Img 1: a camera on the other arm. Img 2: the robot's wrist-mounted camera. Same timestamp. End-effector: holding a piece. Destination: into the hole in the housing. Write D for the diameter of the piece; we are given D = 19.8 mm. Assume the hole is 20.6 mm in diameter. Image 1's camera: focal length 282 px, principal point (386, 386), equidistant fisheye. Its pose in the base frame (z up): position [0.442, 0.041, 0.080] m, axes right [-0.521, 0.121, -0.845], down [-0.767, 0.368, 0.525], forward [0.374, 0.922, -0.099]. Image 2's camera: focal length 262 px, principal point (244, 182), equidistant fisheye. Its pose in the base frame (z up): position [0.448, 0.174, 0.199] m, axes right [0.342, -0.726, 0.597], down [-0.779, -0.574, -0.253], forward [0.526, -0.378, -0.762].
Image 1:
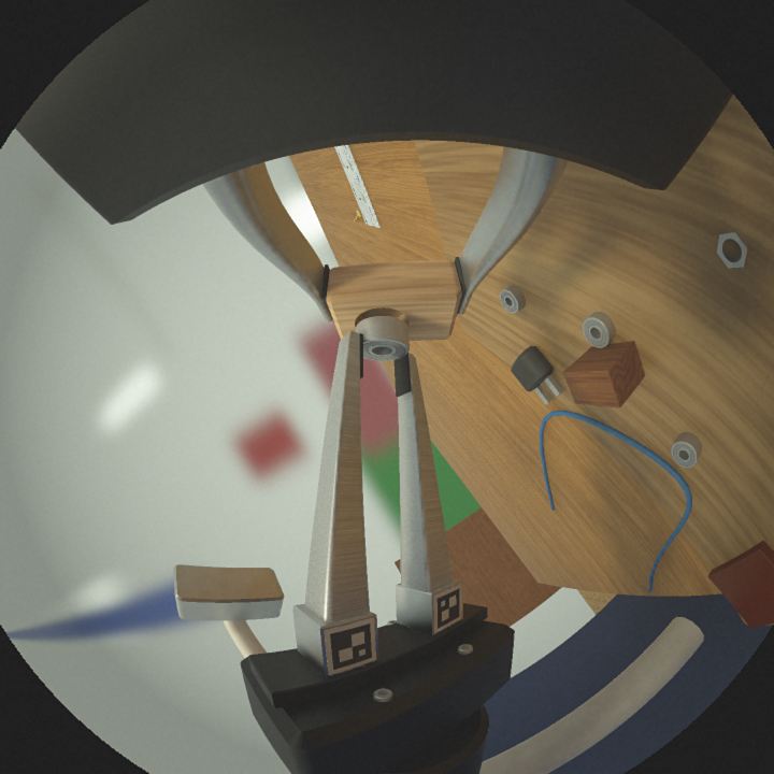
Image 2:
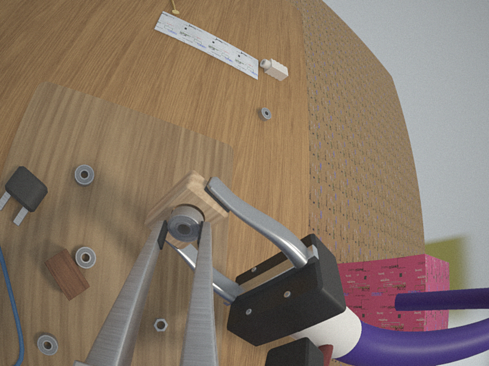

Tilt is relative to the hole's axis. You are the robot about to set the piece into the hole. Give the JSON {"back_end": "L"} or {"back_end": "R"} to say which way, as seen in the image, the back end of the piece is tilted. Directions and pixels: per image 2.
{"back_end": "L"}
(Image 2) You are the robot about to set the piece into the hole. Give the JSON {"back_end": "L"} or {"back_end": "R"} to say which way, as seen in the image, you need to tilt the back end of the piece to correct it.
{"back_end": "R"}
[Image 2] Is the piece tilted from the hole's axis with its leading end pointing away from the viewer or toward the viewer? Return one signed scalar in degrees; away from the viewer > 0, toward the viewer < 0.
4
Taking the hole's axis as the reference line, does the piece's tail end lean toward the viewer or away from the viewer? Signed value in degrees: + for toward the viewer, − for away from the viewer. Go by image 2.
4
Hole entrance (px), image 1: (381, 324)
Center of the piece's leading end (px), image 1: (382, 329)
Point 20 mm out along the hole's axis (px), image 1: (383, 371)
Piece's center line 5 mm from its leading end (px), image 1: (382, 341)
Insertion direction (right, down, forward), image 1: [-0.03, -0.93, 0.37]
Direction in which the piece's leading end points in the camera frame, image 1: [-0.01, -0.96, 0.29]
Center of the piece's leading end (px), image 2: (187, 220)
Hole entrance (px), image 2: (187, 217)
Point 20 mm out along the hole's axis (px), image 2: (181, 241)
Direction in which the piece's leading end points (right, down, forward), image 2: [0.04, -0.48, 0.88]
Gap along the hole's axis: 2 mm
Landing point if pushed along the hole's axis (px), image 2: (187, 217)
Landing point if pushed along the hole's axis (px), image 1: (382, 324)
